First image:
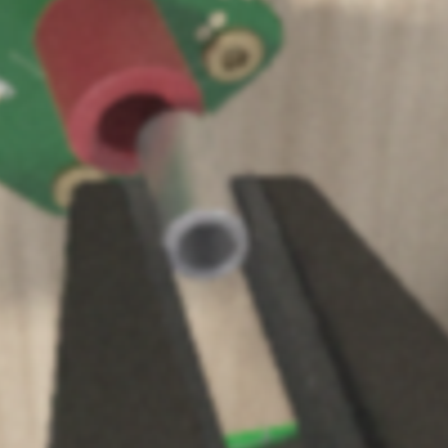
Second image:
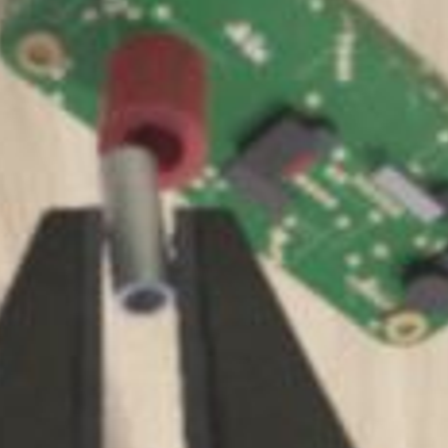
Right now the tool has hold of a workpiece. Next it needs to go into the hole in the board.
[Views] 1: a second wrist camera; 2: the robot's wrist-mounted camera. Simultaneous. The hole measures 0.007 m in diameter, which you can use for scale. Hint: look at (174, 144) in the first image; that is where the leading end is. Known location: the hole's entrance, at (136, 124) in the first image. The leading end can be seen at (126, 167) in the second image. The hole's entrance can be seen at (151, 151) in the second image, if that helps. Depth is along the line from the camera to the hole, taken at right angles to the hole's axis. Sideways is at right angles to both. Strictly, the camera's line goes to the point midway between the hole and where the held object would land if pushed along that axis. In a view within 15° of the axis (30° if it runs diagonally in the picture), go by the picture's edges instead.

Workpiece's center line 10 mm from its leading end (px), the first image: (191, 198)
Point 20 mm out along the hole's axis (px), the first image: (202, 274)
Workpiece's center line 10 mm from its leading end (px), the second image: (136, 240)
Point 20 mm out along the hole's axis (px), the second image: (141, 273)
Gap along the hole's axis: 3.2 mm
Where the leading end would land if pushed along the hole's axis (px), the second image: (128, 150)
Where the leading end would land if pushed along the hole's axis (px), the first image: (164, 123)
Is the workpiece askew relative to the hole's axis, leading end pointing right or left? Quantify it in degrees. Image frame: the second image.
10° left
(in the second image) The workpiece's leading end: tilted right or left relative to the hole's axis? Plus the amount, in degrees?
10° left
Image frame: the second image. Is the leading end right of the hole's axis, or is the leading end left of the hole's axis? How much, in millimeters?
2.5 mm left
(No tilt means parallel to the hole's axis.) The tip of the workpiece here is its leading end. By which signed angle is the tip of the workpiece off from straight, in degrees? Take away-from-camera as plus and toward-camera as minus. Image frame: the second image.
-11°
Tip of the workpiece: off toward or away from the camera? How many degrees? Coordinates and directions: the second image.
Toward, 11°
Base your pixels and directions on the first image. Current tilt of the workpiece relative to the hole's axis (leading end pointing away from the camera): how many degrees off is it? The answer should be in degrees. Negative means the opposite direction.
14
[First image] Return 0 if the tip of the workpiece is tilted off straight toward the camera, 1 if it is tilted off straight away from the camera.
1
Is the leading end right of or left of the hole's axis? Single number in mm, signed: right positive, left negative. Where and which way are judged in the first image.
2.3
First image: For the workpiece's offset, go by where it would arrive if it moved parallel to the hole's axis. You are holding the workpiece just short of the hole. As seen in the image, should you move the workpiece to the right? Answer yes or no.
No
